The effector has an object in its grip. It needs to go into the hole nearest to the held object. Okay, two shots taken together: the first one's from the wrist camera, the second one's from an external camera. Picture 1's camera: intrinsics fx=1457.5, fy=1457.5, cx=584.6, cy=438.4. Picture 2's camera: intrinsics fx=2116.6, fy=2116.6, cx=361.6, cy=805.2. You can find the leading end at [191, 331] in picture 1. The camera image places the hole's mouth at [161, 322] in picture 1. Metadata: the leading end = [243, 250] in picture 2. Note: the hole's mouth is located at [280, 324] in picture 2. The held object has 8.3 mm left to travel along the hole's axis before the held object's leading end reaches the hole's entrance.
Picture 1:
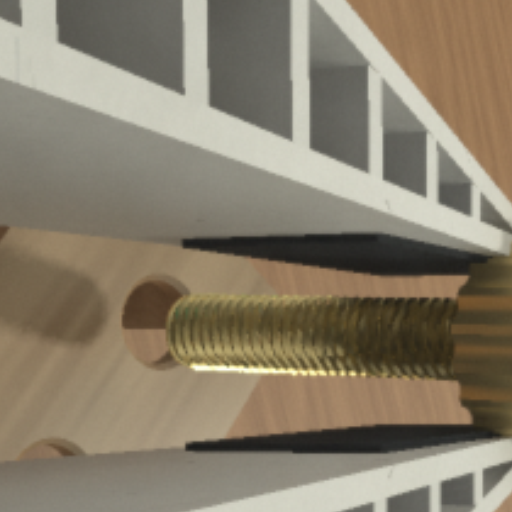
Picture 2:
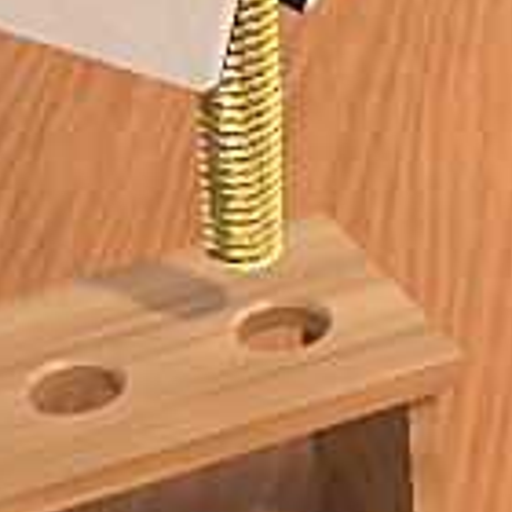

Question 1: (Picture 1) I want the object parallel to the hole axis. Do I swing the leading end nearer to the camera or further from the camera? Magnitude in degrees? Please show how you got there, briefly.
If it were straight, the object would be seen about 39° from end-on
It's seen about 45° from end-on
Its tail end leans 45 - 39 = 6° further from the camera, so its leading end points nearer to the camera
=> further, 6°

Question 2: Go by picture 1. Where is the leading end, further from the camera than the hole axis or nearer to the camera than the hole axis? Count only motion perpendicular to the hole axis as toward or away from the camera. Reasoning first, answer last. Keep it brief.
Picture 1: leading end at [191, 331], hole at [161, 322]
Picture 2: leading end at [243, 250], hole at [280, 324]
Let g be the gap along the axis, d the offset away from picture 1's camera, and s the offset downward in picture 1
s ≈ 1.0 mm
In picture 1 it looks 3.0 mm out along the axis: 0.62 g + 0.79 d = 3.0
In picture 2 it looks 7.4 mm out along the axis: 0.86 g - 0.25 d - 0.44 s = 7.4
Solving: g = 8.3 mm, d = -2.7 mm
=> nearer

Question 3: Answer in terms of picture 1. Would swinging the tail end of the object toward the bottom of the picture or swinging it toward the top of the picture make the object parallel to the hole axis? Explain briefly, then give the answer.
Leading end at [191, 331]
30 mm back along its center line: [421, 338]
If it were straight, that would be at [402, 330]
The difference has a component of 8.4 px toward the bottom of the picture
At about 10.66 px/mm, that's 8.4 / 10.66 = 0.8 mm
Its tail end leans asin(0.8 / 30) = 2° that way, so its leading end points toward the top of the picture
=> up
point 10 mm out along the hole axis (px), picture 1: [222, 321]
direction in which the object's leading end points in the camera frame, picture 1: [-0.86, -0.06, 0.50]
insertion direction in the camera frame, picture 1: [-0.81, -0.04, 0.58]
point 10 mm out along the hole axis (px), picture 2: [270, 234]
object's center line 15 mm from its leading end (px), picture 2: [238, 110]
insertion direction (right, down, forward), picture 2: [0.06, 0.72, 0.69]
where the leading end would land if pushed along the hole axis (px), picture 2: [251, 324]
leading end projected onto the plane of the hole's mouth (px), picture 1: [140, 331]

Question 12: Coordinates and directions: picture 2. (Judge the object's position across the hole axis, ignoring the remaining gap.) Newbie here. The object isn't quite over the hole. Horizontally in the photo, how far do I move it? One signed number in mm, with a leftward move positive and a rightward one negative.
-2.9 mm

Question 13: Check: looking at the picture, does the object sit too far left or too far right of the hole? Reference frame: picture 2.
Too far left
